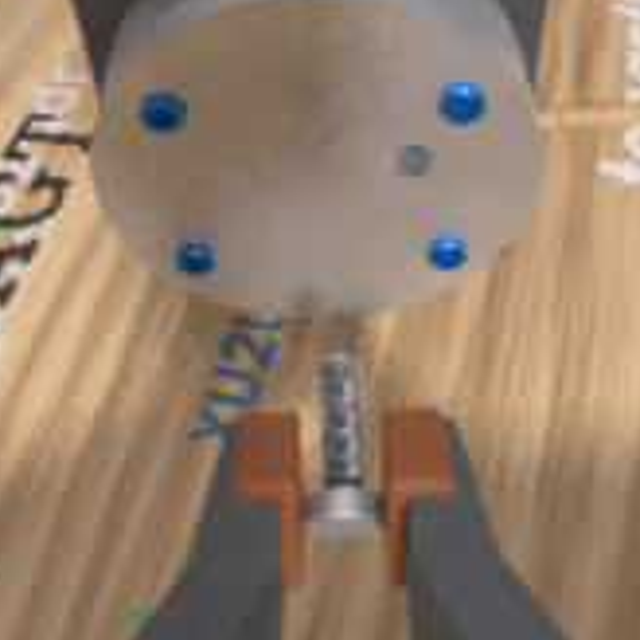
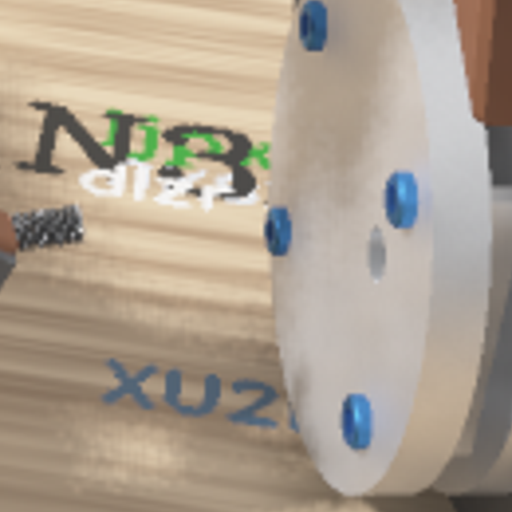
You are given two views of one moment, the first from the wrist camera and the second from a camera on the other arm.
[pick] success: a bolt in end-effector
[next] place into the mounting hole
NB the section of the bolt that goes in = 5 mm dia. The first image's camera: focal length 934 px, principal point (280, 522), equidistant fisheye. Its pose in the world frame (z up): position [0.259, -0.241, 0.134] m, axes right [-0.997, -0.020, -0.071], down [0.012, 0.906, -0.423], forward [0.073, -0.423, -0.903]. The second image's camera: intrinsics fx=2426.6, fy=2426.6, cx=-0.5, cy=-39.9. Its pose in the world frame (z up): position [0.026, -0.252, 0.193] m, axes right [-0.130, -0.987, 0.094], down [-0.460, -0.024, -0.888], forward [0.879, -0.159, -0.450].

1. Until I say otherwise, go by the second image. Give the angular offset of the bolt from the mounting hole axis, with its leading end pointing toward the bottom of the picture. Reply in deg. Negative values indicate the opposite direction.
-9
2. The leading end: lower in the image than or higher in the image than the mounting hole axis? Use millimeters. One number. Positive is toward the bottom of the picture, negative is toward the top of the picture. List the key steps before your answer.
Leading end at (81, 223), mounting hole at (376, 254)
Gap along the axis ≈ 32.3 mm
Pushed straight in, it lands at (347, 225)
Its miss has a component of 29.3 px toward the top of the picture
Scale that way ≈ 8.63 px/mm
Offset = 29.3 / 8.63 = 3.4 mm
Answer: -3.4
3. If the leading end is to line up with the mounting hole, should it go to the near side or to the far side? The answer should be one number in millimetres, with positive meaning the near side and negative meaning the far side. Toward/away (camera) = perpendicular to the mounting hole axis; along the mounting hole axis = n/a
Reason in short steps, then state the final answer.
The second image: leading end at (81, 223), mounting hole at (376, 254)
The first image: leading end at (338, 362), mounting hole at (412, 161)
Let g be the gap along the axis, d the offset away from the second image's camera, and s the offset downward in the second image
s ≈ -3.4 mm
In the second image it looks 34.1 mm out along the axis: 0.95 g + 0.31 d = 34.1
In the first image it looks -11.2 mm across the axis (right is positive): -0.89 d + 0.46 s = -11.2
Solving: g = 32.4 mm, d = 10.8 mm
Answer: 10.8
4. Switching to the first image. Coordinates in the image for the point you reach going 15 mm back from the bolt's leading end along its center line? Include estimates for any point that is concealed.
(342, 479)
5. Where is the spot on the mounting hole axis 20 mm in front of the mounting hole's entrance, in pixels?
(422, 268)
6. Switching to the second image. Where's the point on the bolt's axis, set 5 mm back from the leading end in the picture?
(38, 229)
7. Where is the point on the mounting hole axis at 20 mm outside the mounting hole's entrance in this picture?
(206, 253)
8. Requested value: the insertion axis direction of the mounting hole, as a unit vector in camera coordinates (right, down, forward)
[0.99, 0.02, 0.16]
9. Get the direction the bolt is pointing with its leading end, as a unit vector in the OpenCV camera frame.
[0.99, -0.14, 0.09]
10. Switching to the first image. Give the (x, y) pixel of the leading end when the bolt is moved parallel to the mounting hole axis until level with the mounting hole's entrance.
(335, 179)
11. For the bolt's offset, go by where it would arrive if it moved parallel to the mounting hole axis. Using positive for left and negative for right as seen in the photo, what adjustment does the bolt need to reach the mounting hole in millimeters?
-11.0 mm
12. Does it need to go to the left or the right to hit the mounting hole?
right
